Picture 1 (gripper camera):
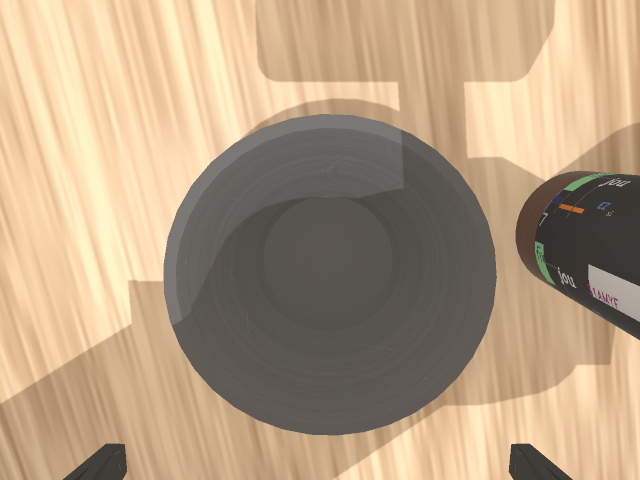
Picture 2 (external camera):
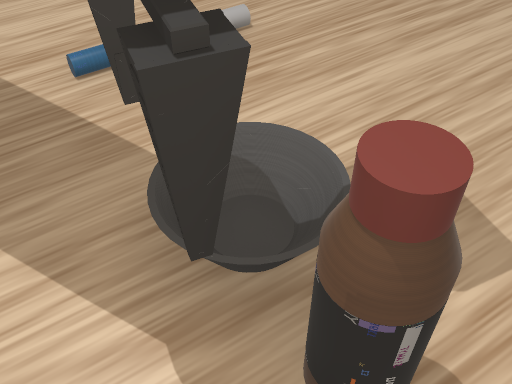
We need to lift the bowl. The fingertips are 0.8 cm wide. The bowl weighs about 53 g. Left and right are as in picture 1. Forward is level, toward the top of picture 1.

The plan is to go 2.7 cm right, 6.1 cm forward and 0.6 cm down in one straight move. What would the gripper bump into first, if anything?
The bottle
